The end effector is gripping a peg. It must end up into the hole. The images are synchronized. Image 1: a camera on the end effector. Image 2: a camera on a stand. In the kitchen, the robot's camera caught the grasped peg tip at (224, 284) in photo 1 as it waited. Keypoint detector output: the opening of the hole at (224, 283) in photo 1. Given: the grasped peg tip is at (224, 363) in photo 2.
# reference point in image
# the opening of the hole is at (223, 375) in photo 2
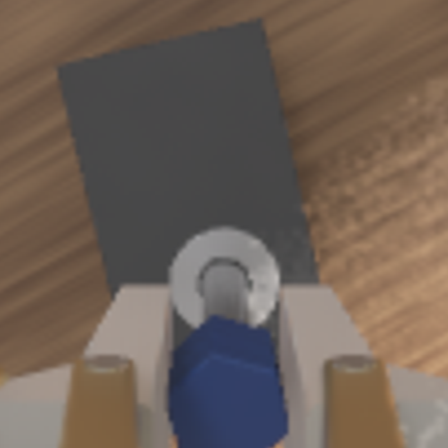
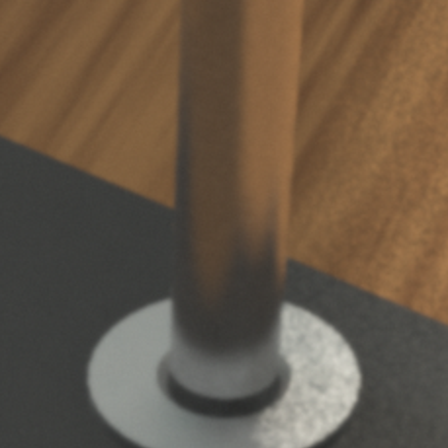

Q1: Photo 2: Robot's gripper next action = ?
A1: It's lined up and straight, so slide it straight in.
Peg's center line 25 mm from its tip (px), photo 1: (225, 319)
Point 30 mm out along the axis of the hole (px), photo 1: (220, 325)
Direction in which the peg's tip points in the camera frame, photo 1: [0.00, -0.14, 0.99]
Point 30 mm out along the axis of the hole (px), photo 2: (230, 41)
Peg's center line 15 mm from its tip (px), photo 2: (232, 202)
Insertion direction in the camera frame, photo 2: [-0.02, 0.74, 0.67]
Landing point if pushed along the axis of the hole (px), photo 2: (224, 375)
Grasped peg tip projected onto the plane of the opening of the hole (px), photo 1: (224, 283)

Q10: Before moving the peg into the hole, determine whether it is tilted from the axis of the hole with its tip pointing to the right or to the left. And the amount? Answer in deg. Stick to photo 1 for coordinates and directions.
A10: 2° left

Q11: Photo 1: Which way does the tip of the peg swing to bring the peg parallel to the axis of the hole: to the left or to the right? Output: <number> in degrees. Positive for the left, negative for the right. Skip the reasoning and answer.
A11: -2
